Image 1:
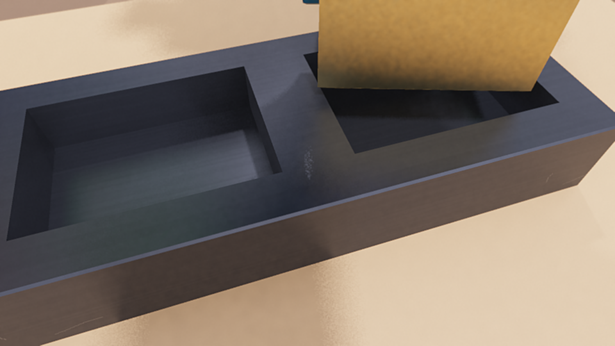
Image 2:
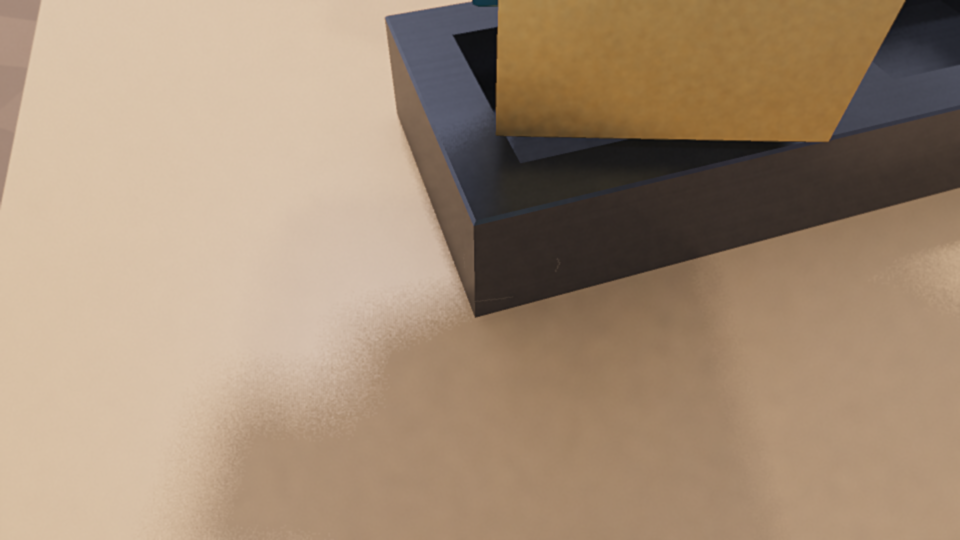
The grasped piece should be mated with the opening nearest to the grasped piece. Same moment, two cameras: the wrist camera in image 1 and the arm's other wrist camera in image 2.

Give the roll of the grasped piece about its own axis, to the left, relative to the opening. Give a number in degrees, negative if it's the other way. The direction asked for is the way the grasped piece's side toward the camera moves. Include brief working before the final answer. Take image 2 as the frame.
Across its leading end, its midline runs from (502, 73) to (789, 78)
Matched to the opening, that would run from (510, 103) to (769, 50)
So it's rolled about 20° to the left
Final answer: +20

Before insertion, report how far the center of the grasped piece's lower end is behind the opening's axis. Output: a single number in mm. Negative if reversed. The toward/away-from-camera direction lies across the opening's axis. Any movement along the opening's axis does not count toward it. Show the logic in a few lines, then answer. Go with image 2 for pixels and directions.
Image 2: leading end at (645, 76), opening at (623, 64)
Image 1: leading end at (413, 48), opening at (423, 77)
Let g be the gap along the axis, d the offset away from image 2's camera, and s the offset to the right in image 2
s ≈ 2.8 mm
In image 2 it looks -0.9 mm out along the axis: 0.84 g + 0.54 d - 0.01 s = -0.9
In image 1 it looks 4.5 mm out along the axis: 0.8 g - 0.6 d - 0.04 s = 4.5
Solving: g = 2.1 mm, d = -4.9 mm
Final answer: -4.9

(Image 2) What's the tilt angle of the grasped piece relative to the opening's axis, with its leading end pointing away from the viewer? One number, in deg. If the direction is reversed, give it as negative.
0
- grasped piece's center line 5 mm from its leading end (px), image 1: (419, 24)
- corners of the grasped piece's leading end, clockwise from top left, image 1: (322, 14), (490, 16), (524, 91), (321, 87)
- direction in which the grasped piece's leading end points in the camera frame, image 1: [0.00, 0.62, 0.78]
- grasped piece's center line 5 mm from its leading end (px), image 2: (654, 37)
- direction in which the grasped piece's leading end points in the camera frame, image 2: [0.00, 0.62, 0.78]
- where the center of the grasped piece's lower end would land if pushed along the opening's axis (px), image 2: (641, 91)
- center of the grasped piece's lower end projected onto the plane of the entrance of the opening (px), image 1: (411, 58)

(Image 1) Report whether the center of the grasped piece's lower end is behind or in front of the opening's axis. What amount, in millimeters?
behind, 4.8 mm

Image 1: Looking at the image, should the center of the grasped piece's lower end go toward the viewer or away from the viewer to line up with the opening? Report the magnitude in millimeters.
toward, 4.8 mm
